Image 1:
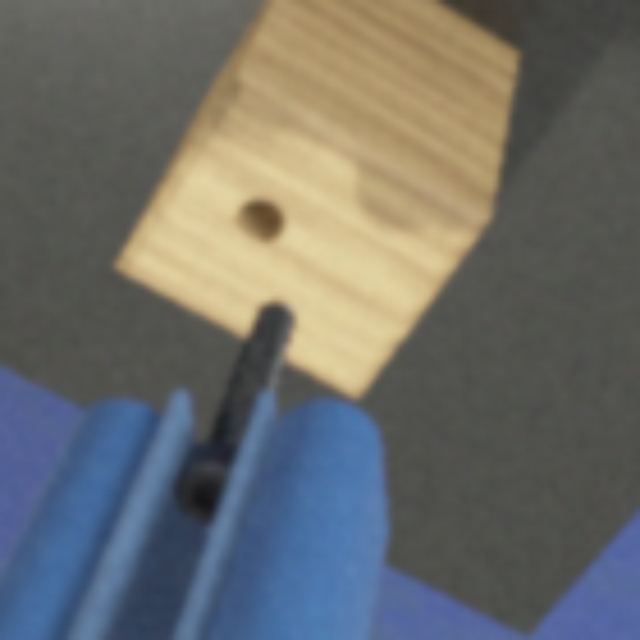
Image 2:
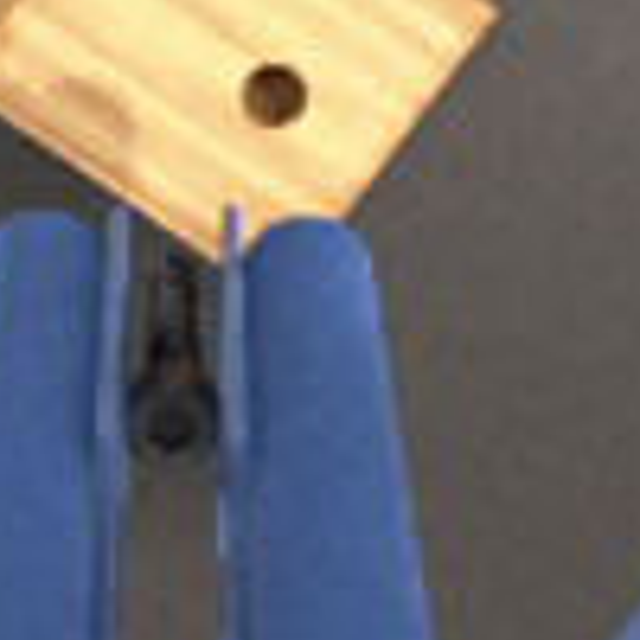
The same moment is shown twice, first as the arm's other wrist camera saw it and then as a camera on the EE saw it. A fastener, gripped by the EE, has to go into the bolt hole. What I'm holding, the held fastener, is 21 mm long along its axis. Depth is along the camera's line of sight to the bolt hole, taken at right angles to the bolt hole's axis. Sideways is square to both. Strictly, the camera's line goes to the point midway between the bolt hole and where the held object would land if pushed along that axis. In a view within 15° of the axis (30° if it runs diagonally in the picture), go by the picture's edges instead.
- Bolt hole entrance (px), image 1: [260, 221]
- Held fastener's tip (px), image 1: [277, 316]
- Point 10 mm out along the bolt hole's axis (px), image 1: [234, 284]
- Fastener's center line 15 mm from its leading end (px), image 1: [232, 438]
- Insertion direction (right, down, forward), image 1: [0.01, -0.51, 0.86]
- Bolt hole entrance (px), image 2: [274, 96]
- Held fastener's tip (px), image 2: [173, 278]
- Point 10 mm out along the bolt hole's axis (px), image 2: [280, 140]
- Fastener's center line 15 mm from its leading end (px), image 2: [172, 379]
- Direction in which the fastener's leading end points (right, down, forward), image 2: [0.04, -0.25, 0.97]
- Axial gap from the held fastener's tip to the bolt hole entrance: 21.8 mm
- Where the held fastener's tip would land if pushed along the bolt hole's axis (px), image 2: [172, 166]
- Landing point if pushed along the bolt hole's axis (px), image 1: [328, 174]
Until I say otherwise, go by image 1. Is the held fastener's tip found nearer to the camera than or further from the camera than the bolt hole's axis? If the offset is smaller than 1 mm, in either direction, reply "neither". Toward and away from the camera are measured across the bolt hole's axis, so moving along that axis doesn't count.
Nearer
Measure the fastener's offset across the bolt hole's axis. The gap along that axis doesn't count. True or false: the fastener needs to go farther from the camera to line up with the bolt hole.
True
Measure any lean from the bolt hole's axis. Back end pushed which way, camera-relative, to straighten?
Away from the camera.
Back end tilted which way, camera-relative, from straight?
Toward the camera.
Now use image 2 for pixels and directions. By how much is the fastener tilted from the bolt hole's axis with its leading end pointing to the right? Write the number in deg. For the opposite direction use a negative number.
1
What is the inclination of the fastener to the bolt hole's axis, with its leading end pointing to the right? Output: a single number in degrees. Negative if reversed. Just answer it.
1
